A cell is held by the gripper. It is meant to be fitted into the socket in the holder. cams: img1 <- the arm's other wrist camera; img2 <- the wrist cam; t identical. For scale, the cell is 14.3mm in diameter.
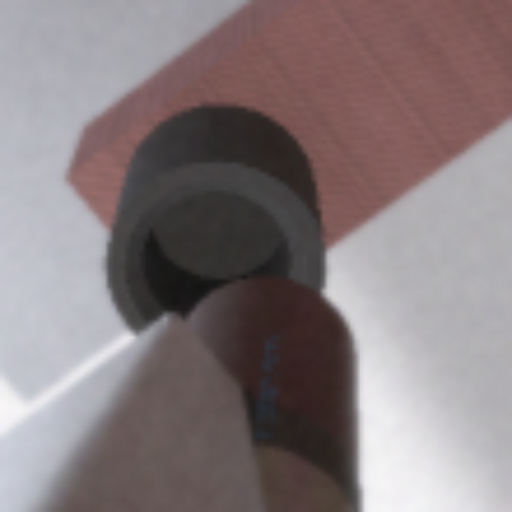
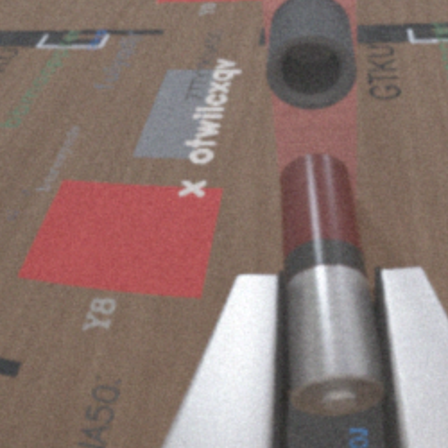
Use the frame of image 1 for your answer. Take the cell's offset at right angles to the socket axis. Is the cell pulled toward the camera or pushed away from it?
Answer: pulled
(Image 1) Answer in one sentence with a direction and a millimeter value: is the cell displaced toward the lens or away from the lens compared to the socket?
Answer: It is displaced 3.7 mm toward the lens.
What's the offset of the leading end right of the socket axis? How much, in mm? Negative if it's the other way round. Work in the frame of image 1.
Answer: 4.5
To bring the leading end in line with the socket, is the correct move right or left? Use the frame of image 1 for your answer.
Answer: Left
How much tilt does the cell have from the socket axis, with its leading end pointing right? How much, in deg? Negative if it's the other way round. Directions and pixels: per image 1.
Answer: 3
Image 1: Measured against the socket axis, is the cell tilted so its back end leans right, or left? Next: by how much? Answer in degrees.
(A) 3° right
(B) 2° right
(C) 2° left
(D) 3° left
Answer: D
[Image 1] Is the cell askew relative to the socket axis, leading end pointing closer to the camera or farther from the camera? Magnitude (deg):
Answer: 1° farther
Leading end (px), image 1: [267, 360]
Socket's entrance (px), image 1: [216, 267]
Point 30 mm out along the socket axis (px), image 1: [209, 403]
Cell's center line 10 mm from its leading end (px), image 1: [260, 414]
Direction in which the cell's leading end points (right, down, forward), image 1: [0.07, -0.25, 0.97]
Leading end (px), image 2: [314, 178]
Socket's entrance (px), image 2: [311, 74]
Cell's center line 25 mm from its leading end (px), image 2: [325, 272]
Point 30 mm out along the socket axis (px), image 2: [313, 158]
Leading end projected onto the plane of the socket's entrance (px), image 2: [312, 93]
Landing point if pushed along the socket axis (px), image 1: [262, 232]
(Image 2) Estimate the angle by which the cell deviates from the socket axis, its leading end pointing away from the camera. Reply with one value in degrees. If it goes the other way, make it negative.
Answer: 2
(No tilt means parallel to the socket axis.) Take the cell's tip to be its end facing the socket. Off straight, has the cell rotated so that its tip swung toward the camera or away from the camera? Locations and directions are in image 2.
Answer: Away from the camera
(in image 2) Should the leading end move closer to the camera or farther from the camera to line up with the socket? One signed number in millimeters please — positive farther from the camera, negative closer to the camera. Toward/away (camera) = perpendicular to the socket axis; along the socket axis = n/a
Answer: -5.8
